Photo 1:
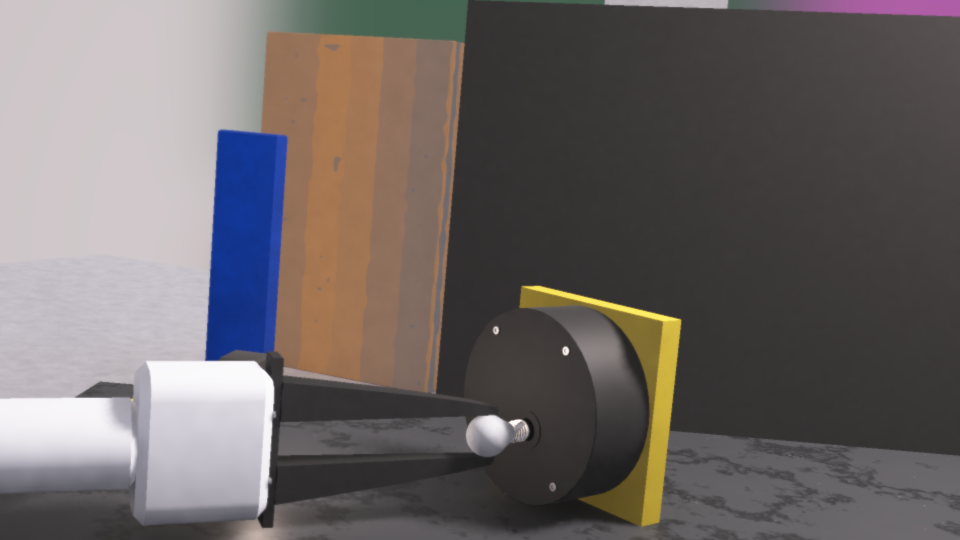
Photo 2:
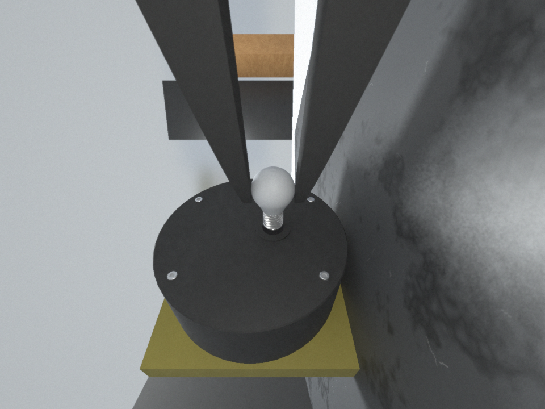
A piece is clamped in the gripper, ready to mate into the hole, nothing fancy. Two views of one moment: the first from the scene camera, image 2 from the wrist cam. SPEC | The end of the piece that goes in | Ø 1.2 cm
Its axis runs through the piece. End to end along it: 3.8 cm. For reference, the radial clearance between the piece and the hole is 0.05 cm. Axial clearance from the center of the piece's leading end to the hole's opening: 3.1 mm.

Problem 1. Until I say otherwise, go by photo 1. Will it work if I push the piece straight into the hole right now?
Yes. It's lined up and straight, so guide it straight in.
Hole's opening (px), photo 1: (526, 429)
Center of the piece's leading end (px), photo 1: (522, 430)
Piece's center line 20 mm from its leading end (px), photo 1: (495, 434)
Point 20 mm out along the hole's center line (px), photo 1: (499, 433)
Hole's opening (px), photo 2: (273, 226)
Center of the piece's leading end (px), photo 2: (273, 223)
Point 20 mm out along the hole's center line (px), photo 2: (273, 202)
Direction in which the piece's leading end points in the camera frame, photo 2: [0.00, 0.75, 0.66]
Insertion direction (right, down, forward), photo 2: [0.00, 0.75, 0.66]
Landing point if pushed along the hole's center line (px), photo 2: (273, 226)
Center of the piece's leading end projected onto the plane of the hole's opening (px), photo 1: (526, 429)
